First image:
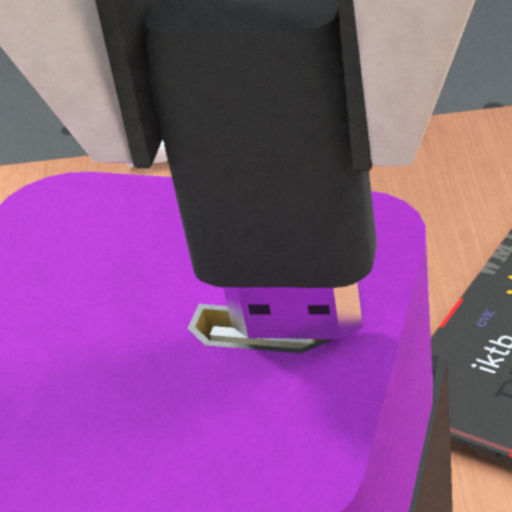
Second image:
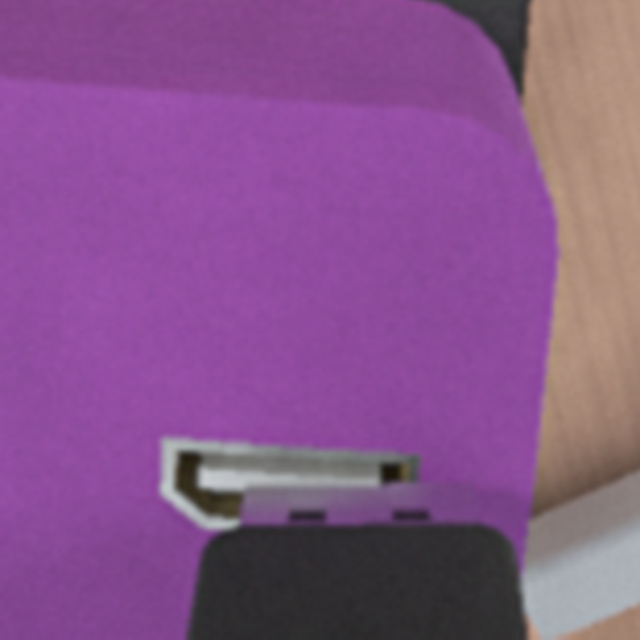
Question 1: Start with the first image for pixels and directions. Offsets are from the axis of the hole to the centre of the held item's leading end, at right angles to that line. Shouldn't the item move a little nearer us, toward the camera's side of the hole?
No
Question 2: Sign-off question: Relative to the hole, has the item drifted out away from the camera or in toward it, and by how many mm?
In toward the camera, 2 mm
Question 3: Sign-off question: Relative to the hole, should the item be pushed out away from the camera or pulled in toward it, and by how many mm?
Out away from the camera, 2 mm
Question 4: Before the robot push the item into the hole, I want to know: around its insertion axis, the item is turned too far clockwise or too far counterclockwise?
Too far counterclockwise
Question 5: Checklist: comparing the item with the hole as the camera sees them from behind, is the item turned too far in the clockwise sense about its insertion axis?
No
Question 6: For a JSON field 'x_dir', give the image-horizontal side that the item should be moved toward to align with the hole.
left
